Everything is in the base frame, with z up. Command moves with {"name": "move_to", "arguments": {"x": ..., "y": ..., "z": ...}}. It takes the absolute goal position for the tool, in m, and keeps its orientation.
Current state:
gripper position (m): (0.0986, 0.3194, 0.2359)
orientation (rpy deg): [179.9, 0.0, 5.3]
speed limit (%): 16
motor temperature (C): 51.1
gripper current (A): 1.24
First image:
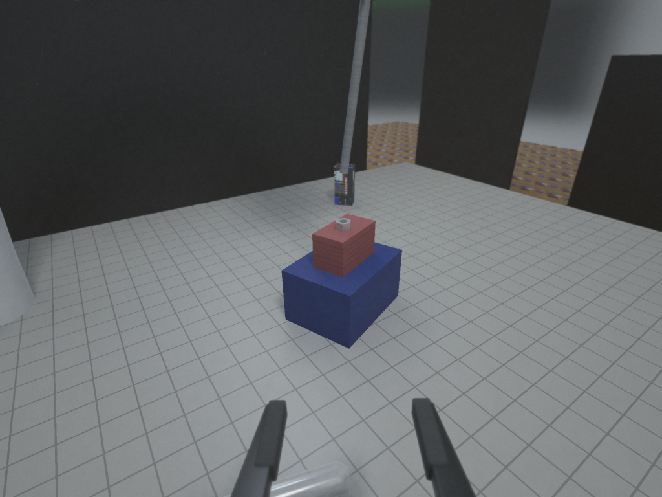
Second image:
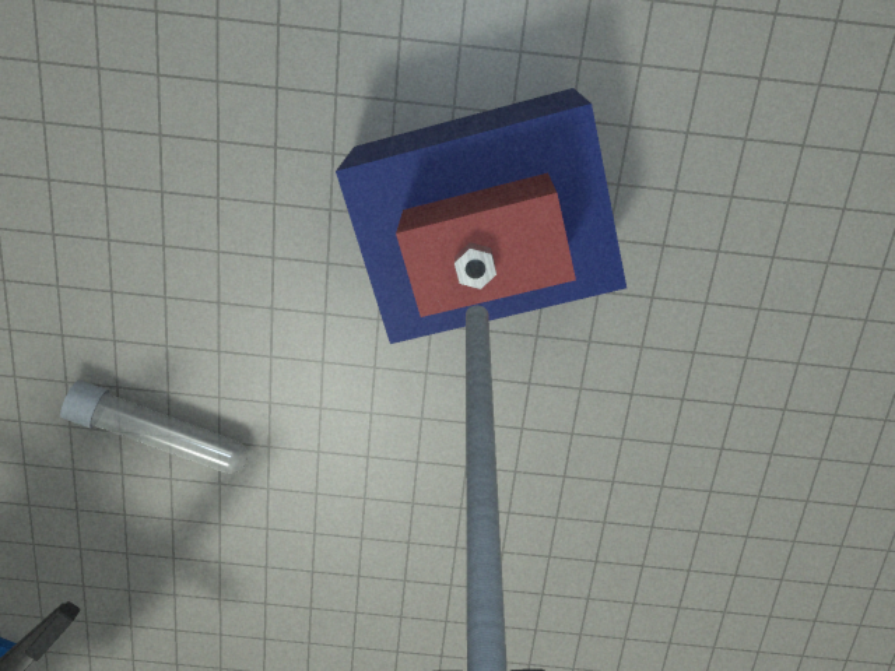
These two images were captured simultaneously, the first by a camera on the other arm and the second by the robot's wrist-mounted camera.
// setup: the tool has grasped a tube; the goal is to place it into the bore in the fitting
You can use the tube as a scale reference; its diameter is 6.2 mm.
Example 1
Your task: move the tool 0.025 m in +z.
{"name": "move_to", "arguments": {"x": 0.0986, "y": 0.3194, "z": 0.2609}}
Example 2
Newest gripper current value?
1.24 A
